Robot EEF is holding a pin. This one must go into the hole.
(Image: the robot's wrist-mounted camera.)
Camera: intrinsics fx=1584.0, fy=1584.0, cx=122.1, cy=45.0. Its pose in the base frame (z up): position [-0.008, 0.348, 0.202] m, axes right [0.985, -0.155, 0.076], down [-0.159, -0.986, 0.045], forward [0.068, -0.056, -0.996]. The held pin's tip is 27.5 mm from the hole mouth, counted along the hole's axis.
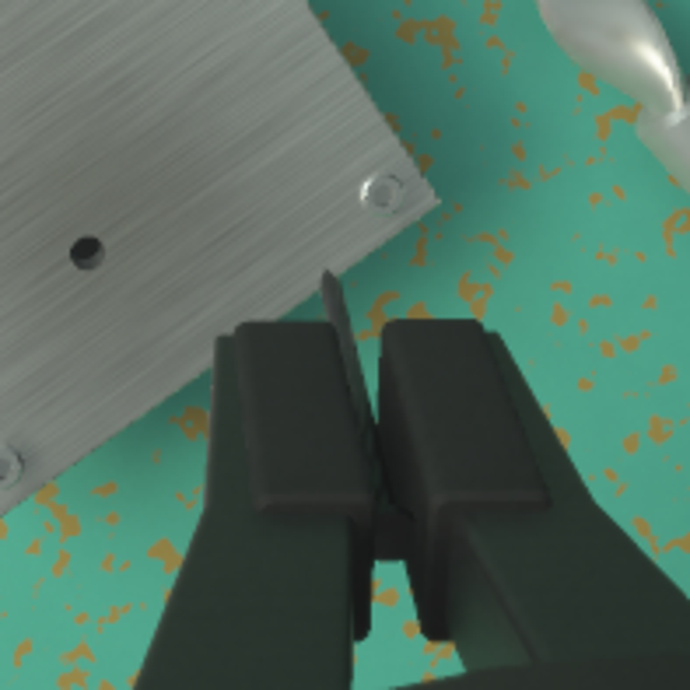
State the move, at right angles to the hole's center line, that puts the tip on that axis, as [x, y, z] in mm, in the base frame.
[-21.6, -1.2, 0.6]
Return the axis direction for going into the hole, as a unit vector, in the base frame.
[-0.03, 0.07, -1.00]
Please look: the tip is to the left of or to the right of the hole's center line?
Right
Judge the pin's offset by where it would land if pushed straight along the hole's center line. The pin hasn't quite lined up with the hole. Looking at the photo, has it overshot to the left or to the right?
It has overshot to the right.
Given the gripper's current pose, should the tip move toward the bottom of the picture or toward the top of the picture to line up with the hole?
Down
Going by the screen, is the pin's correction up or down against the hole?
The correction is down on the screen.
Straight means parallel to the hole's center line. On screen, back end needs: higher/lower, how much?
Higher, 16°
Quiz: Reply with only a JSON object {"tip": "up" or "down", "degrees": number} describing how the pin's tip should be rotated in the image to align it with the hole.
{"tip": "down", "degrees": 16}
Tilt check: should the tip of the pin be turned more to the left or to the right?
left
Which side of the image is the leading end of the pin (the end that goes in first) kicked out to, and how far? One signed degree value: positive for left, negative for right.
-7°
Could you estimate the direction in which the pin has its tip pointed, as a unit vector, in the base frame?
[0.12, 0.31, -0.94]
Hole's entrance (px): x=87, y=253
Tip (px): x=326, y=269
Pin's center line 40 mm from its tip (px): x=388, y=533
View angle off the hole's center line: 14 deg
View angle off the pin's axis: 30 deg
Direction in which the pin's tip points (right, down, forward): [0.00, -0.37, 0.93]
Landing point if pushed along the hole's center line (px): x=268, y=211
